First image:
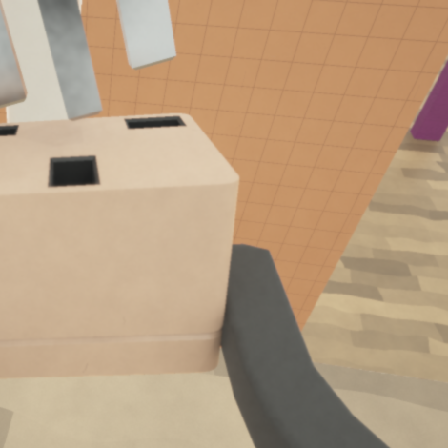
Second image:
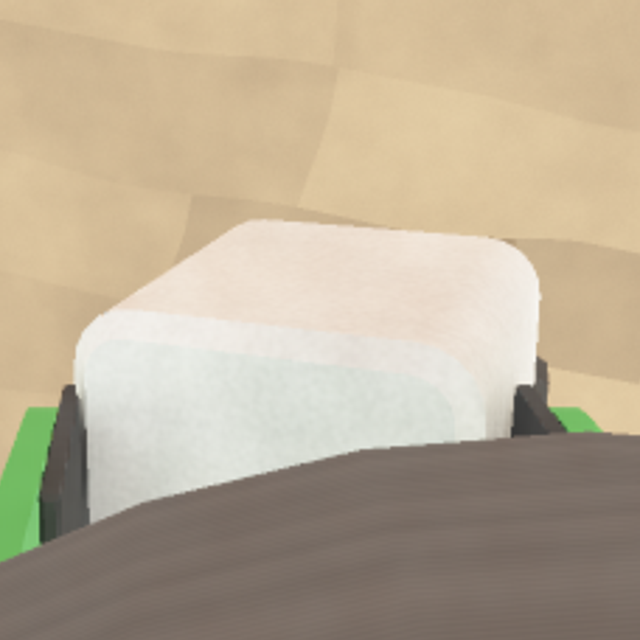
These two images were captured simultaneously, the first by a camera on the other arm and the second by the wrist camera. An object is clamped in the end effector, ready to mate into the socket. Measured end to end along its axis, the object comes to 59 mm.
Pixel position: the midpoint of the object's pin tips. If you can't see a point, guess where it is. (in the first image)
(81, 97)
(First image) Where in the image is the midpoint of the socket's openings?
(72, 148)
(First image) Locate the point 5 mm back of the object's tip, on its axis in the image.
(72, 59)
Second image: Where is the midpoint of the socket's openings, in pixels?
(386, 378)
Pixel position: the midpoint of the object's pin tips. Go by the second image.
(401, 314)
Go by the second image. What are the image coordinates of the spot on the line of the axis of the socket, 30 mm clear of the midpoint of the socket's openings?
(380, 473)
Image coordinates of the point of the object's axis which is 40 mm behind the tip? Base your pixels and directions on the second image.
(316, 425)
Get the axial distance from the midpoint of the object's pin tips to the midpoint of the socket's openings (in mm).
3.5 mm
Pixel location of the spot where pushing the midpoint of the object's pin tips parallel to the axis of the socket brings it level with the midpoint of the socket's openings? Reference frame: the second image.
(402, 306)
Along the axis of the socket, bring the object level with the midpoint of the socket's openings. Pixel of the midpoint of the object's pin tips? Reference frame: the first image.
(82, 124)
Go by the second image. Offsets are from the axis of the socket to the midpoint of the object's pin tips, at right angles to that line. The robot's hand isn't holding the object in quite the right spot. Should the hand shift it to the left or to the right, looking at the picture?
It should shift it to the left.
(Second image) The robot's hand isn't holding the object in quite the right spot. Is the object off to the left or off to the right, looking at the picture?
It's off to the right.
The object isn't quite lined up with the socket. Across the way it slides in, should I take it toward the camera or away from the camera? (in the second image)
away
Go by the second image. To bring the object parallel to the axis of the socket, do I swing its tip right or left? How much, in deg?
left, 11.8°
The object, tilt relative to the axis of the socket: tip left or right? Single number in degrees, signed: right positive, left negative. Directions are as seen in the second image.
11.8
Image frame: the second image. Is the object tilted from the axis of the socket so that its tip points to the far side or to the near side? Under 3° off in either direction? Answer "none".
none
